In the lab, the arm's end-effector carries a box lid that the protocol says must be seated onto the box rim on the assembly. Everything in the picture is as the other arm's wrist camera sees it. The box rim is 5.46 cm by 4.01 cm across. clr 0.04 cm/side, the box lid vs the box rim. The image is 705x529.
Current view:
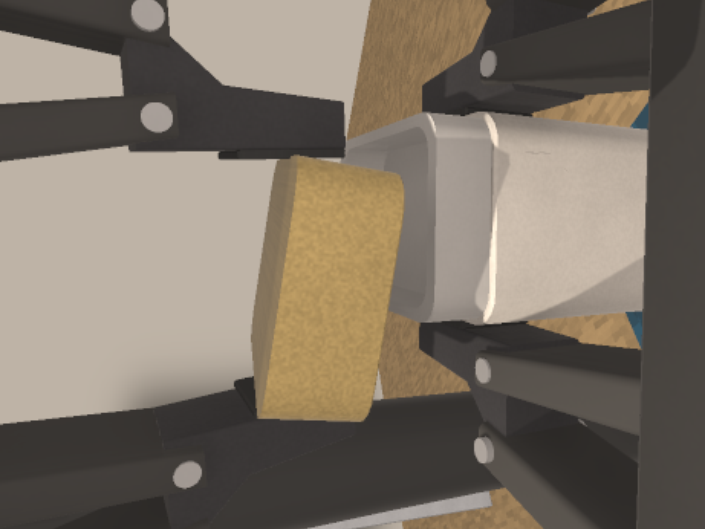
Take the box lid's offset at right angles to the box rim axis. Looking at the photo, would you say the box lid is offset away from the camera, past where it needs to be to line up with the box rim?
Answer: No

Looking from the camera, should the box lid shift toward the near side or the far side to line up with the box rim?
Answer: Far side

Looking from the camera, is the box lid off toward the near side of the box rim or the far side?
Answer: Near side

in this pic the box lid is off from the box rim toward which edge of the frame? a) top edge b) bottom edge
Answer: b

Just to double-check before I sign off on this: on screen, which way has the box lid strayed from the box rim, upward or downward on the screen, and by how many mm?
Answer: Downward, 13 mm

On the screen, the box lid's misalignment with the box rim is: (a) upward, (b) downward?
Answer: (b) downward

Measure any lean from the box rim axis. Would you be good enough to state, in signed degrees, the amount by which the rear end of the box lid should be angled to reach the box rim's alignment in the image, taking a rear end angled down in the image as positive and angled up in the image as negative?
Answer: +8°

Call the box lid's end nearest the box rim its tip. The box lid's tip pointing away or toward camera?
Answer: toward
